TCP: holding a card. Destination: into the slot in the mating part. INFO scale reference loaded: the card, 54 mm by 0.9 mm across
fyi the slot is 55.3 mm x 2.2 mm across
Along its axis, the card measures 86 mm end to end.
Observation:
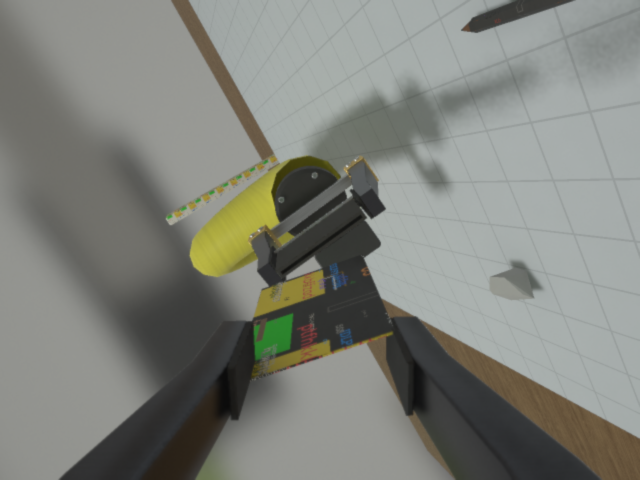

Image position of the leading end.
(312, 272)
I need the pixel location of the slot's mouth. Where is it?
(321, 244)
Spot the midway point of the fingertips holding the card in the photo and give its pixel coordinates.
(320, 340)
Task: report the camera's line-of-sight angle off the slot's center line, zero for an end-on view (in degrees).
16 degrees
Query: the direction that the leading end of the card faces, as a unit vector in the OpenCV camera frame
[-0.03, -0.24, 0.97]
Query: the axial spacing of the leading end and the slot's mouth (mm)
23.9 mm
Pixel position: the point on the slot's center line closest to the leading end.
(324, 257)
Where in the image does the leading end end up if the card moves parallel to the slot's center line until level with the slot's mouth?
(309, 258)
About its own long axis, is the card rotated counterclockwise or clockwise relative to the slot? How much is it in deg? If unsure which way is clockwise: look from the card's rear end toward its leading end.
clockwise, 16 degrees
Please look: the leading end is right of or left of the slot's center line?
left
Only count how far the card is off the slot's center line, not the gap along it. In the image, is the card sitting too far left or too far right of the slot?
Left
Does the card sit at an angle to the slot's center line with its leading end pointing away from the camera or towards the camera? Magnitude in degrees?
away, 1 degree
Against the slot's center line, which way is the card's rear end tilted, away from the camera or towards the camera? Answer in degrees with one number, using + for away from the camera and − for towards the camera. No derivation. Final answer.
-1
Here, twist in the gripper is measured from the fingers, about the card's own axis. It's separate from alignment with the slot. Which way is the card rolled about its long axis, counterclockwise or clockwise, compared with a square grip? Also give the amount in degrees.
counterclockwise, 18 degrees
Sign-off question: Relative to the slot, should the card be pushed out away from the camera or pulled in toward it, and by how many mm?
In toward the camera, 6.2 mm
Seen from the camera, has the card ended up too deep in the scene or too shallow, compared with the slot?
Too deep
